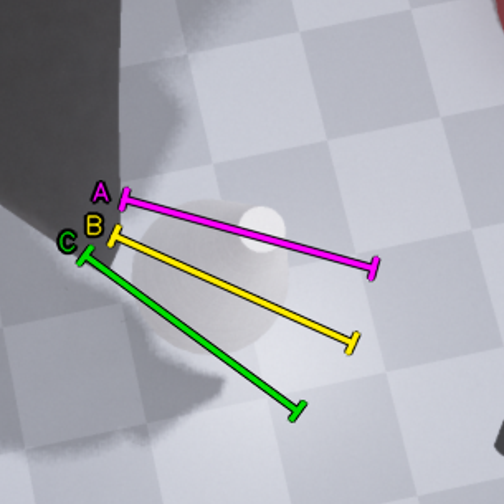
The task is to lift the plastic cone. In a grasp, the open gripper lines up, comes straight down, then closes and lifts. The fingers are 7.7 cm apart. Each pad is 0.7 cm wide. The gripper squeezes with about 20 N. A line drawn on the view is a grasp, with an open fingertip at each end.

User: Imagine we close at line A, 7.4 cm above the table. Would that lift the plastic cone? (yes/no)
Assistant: yes
